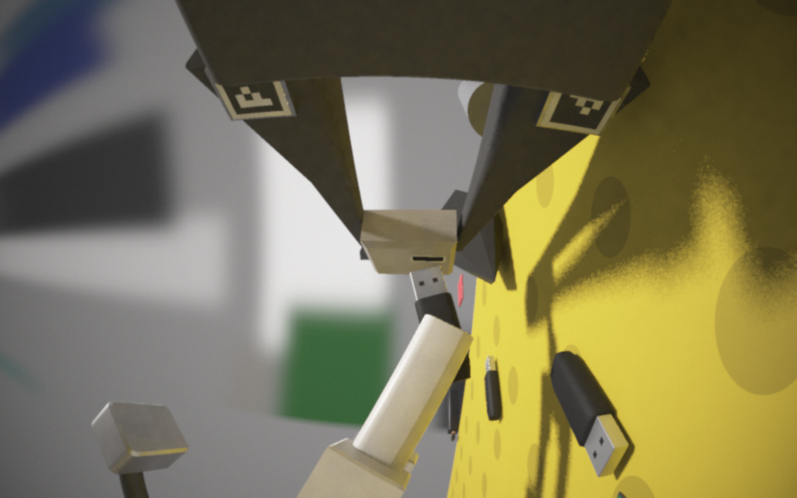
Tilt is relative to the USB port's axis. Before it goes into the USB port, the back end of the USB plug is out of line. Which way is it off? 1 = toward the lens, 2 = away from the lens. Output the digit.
1
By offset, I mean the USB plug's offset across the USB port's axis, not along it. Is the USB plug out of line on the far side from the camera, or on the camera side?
On the camera side, 3.9 mm.
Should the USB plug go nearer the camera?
No
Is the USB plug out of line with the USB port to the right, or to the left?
left
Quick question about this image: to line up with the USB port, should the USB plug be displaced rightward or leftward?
It should be displaced rightward.
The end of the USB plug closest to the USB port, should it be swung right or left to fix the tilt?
It should be swung right.
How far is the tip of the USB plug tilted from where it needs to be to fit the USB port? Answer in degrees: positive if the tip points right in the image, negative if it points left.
-16°
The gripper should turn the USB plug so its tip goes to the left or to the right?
So the tip goes to the right.
